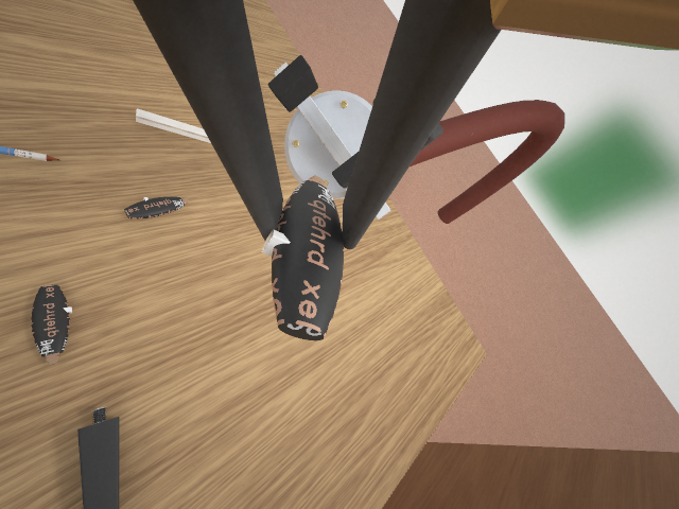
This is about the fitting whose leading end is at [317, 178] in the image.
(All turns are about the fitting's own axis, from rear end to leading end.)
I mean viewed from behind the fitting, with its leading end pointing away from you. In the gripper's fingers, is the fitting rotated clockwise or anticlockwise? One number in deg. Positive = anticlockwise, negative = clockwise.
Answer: -27

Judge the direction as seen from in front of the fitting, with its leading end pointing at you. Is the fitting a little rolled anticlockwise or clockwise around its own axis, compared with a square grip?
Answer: Anticlockwise

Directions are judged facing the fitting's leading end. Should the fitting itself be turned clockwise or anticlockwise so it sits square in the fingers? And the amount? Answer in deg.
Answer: Clockwise, 27°
